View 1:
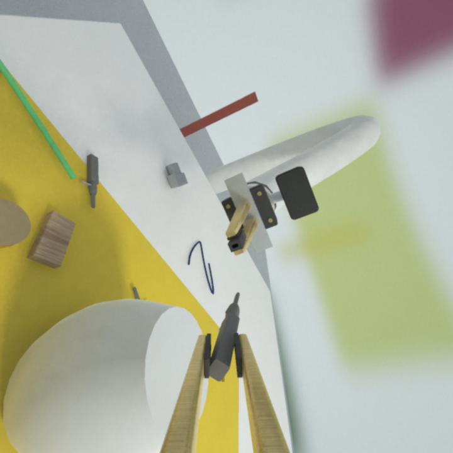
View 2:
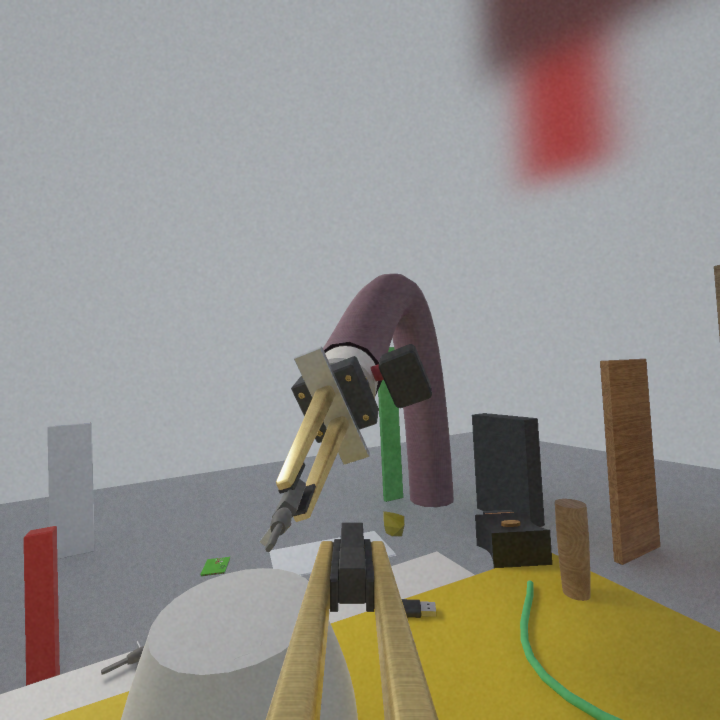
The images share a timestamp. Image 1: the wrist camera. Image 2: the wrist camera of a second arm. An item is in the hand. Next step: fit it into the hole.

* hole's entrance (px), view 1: (235, 245)
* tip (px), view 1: (237, 294)
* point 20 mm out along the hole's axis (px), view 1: (230, 256)
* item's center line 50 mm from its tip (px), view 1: (223, 348)
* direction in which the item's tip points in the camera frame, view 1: [0.20, -0.24, 0.95]
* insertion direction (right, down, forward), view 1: [0.20, -0.24, 0.95]
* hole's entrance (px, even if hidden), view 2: (352, 536)
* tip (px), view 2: (269, 547)
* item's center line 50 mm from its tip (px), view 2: (292, 496)
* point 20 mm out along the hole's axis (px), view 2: (352, 511)
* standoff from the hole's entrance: 10.6 mm
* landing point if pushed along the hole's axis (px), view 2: (262, 564)
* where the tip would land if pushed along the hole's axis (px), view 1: (239, 286)

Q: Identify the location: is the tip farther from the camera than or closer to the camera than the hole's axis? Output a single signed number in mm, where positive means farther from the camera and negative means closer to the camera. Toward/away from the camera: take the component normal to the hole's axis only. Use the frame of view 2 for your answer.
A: 15.6

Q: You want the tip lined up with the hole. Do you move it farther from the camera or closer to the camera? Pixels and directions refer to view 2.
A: closer

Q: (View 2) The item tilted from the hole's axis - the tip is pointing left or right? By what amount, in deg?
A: 0°

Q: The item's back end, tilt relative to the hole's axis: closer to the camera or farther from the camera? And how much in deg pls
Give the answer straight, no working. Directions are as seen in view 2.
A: 0°

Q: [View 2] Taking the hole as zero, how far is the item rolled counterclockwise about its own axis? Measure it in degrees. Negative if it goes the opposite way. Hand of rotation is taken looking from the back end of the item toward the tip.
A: 37

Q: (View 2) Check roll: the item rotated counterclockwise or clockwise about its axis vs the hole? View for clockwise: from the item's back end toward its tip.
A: counterclockwise

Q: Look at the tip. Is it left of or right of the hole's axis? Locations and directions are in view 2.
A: left

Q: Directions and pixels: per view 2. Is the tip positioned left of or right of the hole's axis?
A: left

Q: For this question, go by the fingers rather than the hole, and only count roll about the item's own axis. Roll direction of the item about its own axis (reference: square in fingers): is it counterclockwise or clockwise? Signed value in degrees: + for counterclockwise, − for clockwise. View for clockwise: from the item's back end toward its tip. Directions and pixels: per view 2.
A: -30

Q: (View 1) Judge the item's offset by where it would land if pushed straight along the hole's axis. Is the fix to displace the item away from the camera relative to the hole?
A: No

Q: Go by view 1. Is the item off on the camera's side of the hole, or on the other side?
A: the other side
